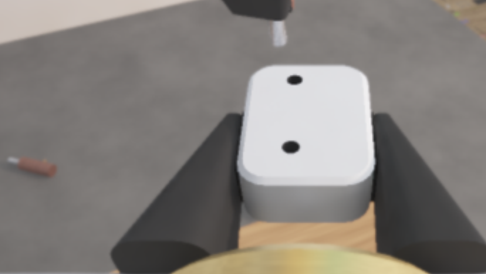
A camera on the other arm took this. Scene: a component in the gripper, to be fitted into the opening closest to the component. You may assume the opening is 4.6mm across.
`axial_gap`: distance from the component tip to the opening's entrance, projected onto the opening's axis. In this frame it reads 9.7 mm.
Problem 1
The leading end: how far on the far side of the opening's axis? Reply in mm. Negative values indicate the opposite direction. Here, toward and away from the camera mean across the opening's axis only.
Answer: +4.2
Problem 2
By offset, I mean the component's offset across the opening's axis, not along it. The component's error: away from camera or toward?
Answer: Away from the camera.
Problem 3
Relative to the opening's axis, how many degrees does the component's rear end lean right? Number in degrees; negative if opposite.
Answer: -3.9
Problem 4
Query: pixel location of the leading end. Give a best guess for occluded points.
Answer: [278, 41]
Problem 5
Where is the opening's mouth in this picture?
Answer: [294, 79]
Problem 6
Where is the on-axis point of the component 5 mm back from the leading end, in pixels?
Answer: [276, 25]
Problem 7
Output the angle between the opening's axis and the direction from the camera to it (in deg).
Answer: 51.0
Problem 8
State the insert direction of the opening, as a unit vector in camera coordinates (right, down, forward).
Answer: [0.00, 0.68, 0.73]
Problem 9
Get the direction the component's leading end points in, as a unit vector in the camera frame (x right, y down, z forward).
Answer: [0.07, 0.65, 0.75]
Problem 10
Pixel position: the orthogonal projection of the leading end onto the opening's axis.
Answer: [293, 50]
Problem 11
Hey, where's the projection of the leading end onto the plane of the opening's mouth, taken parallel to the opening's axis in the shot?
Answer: [281, 70]
